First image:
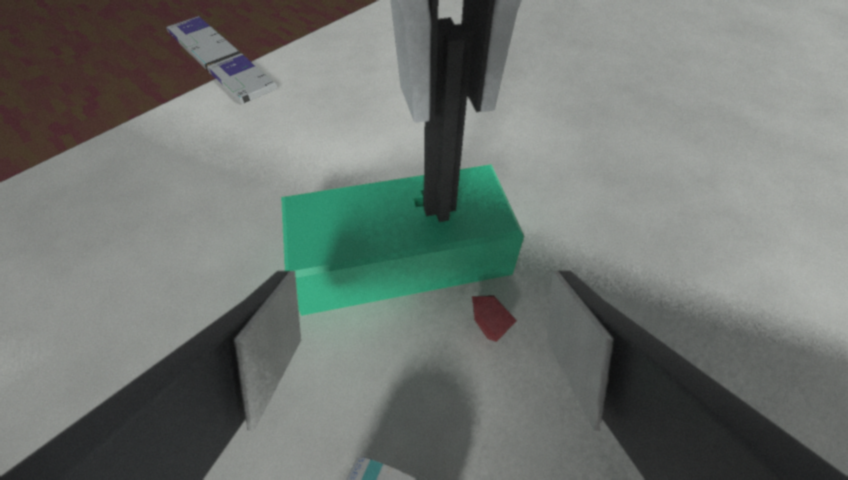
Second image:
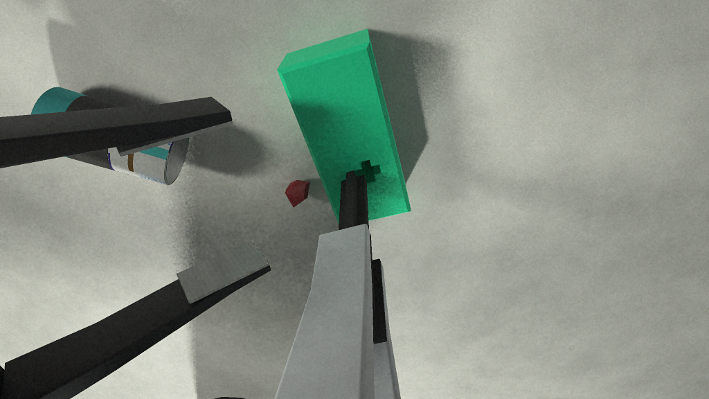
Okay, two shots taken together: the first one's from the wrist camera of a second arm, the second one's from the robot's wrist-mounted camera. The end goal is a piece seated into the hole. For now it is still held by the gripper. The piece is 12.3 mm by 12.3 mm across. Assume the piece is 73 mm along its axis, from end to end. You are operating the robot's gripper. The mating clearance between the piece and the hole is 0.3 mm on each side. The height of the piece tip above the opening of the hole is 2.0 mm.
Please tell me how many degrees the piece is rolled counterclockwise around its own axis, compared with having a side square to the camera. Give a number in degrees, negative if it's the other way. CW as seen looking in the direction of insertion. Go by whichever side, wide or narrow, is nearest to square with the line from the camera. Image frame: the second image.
18
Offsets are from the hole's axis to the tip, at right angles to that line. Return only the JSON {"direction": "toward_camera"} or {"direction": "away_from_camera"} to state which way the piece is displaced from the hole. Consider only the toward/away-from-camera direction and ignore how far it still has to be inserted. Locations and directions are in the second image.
{"direction": "away_from_camera"}
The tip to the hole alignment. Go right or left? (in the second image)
right
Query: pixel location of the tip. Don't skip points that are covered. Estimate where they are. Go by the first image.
[439, 209]
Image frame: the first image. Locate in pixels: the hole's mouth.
[430, 199]
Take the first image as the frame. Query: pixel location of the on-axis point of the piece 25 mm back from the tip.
[442, 163]
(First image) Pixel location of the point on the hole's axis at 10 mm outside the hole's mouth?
[430, 182]
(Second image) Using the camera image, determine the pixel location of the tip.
[353, 181]
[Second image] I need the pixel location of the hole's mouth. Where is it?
[368, 172]
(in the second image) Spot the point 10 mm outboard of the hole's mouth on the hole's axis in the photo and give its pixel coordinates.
[368, 183]
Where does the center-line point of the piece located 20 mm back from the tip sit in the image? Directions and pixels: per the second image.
[353, 204]
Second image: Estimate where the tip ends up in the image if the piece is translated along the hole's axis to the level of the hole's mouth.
[353, 179]
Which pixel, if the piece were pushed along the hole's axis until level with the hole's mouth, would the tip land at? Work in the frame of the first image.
[439, 213]
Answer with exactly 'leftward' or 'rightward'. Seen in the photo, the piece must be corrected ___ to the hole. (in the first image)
leftward
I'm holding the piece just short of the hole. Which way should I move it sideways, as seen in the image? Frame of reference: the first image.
Left.
